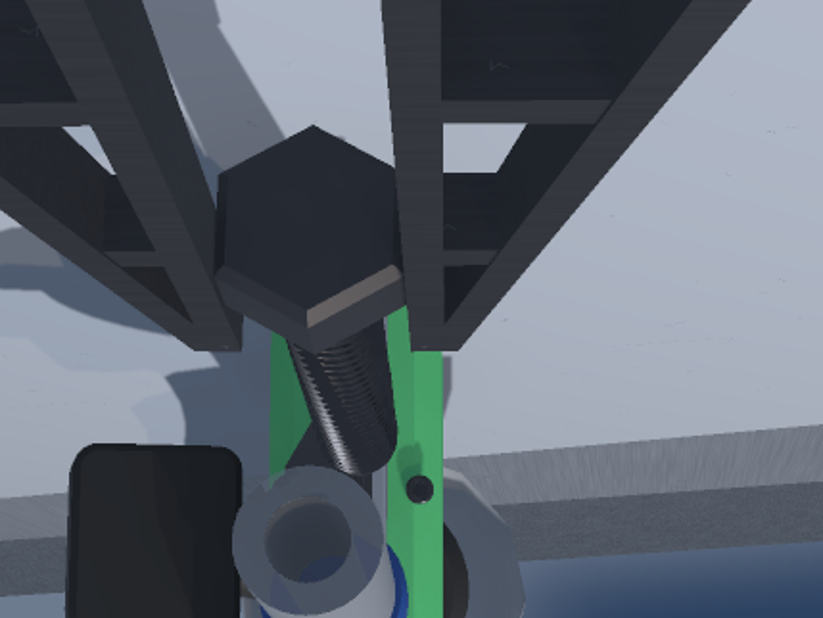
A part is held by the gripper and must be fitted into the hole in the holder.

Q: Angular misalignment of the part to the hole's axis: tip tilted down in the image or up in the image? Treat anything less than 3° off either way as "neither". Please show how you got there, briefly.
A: Tip at [359, 438]
50 mm back along its center line: [316, 251]
If it were straight, that would be at [316, 251]
The difference has a component of 0.0 px down in the image
At about 13.59 px/mm, that's 0.0 / 13.59 = 0.0 mm
Its back end leans asin(0.0 / 50) = 0° that way
Answer: neither

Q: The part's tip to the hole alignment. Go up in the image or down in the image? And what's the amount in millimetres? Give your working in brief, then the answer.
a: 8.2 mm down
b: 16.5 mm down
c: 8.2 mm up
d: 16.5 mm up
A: Tip at [359, 438], hole at [307, 539]
Gap along the axis ≈ 10.3 mm
Pushed straight in, it lands at [364, 463]
Its miss has a component of 75.7 px up in the image
Scale that way ≈ 9.24 px/mm
Offset = 75.7 / 9.24 = 8.2 mm
Answer: a

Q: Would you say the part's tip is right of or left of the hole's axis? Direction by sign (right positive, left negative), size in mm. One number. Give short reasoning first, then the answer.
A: Tip at [359, 438], hole at [307, 539]
Gap along the axis ≈ 10.3 mm
Pushed straight in, it lands at [364, 463]
Its miss has a component of 56.1 px right
Scale that way ≈ 9.42 px/mm
Offset = 56.1 / 9.42 = 6.0 mm
Answer: 6.0

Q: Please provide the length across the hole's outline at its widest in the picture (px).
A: 88 px

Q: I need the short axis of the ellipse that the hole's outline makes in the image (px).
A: 85 px

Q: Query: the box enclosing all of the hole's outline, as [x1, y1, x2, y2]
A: [264, 497, 350, 582]

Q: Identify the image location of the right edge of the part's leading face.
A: [397, 438]

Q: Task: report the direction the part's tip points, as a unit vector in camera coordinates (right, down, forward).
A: [0.02, 0.29, 0.96]

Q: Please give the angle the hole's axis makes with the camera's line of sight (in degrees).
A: 12°

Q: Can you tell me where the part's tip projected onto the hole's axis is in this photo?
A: [298, 519]
